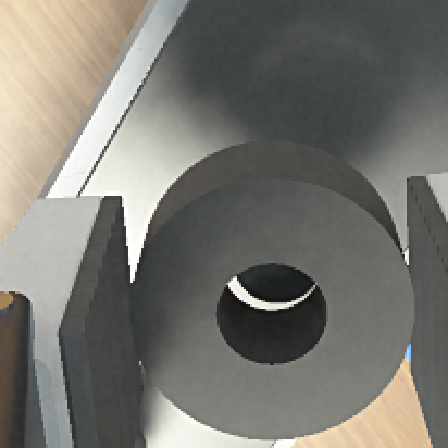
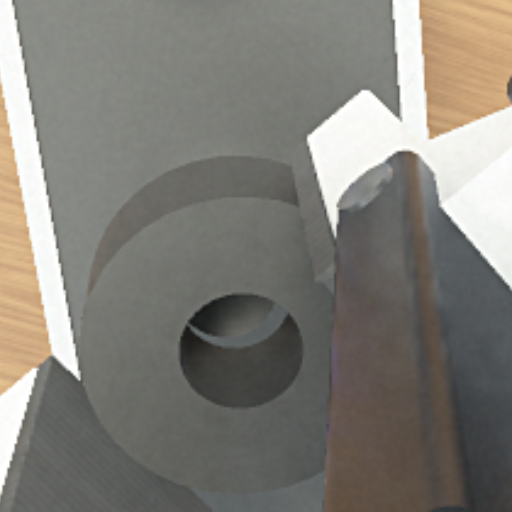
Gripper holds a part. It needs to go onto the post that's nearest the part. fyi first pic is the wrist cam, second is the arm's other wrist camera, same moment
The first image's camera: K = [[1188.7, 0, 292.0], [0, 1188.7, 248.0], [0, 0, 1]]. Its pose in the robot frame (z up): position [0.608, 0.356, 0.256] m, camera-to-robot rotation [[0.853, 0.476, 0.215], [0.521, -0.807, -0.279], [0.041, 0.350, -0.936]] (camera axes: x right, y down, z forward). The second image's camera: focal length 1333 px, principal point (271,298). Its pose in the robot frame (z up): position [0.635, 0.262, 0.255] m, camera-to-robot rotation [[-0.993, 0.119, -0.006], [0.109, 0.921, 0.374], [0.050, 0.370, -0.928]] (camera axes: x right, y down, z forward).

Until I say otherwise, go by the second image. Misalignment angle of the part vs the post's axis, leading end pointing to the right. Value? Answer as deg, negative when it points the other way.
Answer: -1

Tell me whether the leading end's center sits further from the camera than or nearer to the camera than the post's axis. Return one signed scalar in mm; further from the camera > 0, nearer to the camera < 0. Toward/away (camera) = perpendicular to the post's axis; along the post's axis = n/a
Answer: 0
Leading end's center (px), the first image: (271,263)
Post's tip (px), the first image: (278,262)
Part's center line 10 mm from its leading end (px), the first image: (272,296)
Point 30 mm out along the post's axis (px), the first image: (287,374)
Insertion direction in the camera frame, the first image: [-0.04, -0.35, 0.94]
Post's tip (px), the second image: (225,291)
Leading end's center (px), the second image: (234,296)
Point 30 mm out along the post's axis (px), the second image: (232,419)
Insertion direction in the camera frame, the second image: [-0.05, -0.37, 0.93]
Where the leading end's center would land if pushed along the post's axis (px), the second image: (234,290)
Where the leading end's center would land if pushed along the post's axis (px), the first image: (271,258)
